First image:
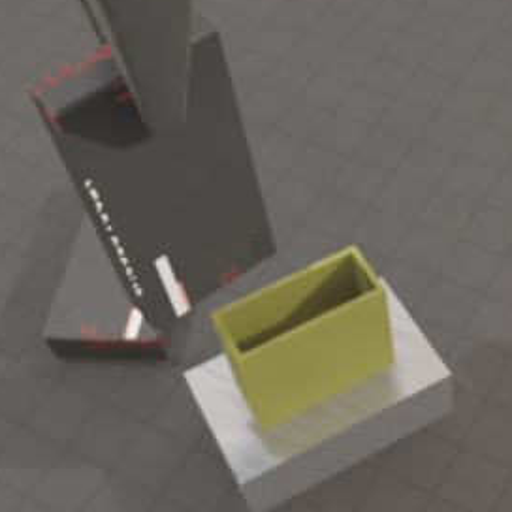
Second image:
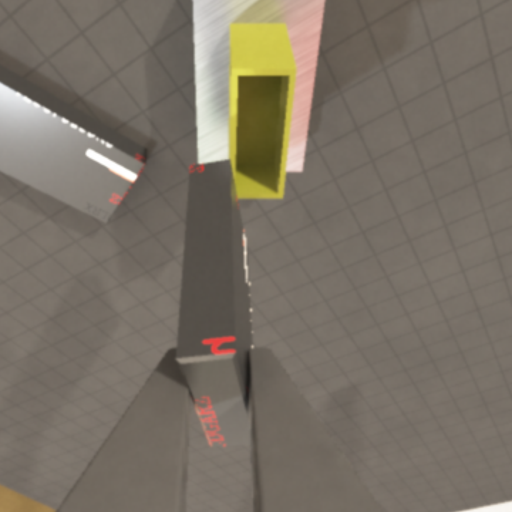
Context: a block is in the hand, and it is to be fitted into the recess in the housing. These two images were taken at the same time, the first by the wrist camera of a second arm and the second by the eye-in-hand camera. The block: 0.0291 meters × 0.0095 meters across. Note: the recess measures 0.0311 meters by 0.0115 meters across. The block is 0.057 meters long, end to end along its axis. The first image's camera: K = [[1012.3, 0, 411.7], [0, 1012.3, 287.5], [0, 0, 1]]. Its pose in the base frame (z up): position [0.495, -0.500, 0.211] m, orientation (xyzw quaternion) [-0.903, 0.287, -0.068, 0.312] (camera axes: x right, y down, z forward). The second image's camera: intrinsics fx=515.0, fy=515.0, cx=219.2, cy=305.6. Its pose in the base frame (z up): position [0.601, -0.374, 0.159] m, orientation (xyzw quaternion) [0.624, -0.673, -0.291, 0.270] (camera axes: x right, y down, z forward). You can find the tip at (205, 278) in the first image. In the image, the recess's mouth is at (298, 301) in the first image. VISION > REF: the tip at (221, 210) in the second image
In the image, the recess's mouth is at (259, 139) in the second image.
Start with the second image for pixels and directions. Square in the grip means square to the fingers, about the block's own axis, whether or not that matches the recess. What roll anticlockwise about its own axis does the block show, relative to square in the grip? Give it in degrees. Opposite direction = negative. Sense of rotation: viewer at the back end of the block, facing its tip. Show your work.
Across its tip, its midline runs from (204, 213) to (237, 208)
Square in the fingers, that would run from (204, 210) to (237, 210)
So it's rolled about 10° anticlockwise
Final answer: 10
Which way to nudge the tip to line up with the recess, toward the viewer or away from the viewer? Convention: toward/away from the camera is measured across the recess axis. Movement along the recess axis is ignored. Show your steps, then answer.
The second image: tip at (221, 210), recess at (259, 139)
The first image: tip at (205, 278), recess at (298, 301)
Let g be the gap along the axis, d the offset away from the second image's camera, and s the offset to the right in the second image
s ≈ -10.4 mm
In the second image it looks 15.7 mm out along the axis: 0.49 g + 0.87 d + 0.07 s = 15.7
In the first image it looks 9.0 mm out along the axis: 0.61 g - 0.26 d - 0.75 s = 9.0
Solving: g = 8.1 mm, d = 14.3 mm
Final answer: toward
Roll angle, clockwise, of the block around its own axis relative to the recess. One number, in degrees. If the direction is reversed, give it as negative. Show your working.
Across its tip, its midline runs from (204, 213) to (237, 208)
Matched to the recess, that would run from (204, 210) to (237, 210)
So it's rolled about 10° anticlockwise
Final answer: -10
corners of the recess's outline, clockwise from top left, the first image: (218, 315), (351, 252), (377, 288), (241, 354)
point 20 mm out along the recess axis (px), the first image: (282, 239)
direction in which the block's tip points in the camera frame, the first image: [0.06, 0.60, 0.80]
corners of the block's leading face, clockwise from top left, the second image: (193, 165), (228, 160), (245, 250), (214, 254)
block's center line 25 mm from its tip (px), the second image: (221, 279)
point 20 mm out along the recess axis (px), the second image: (264, 187)
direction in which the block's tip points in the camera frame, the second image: [0.00, -0.73, 0.68]
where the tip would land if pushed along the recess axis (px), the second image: (221, 192)
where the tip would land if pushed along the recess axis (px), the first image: (213, 302)
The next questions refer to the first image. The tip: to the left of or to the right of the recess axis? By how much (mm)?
16.6 mm left
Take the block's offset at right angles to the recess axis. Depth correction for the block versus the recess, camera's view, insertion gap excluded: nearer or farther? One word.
nearer
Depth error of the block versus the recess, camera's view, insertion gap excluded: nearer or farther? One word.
farther
